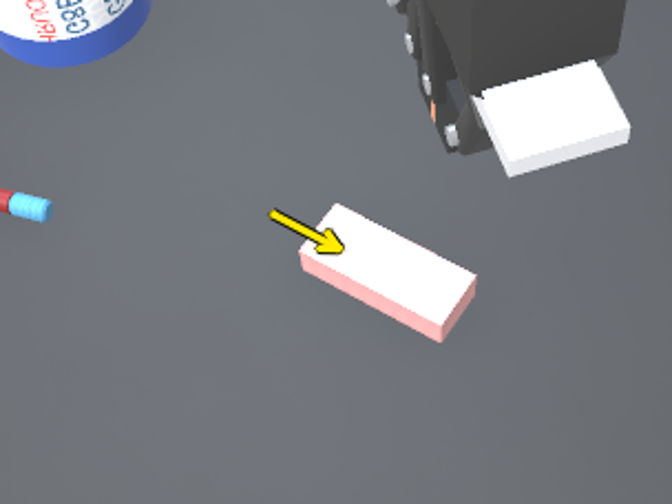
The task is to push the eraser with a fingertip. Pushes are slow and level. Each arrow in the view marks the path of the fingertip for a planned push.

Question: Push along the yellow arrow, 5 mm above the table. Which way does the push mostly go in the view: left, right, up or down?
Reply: right

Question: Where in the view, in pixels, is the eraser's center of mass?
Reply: (387, 272)

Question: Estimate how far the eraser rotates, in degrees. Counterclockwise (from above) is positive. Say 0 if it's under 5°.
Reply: 0
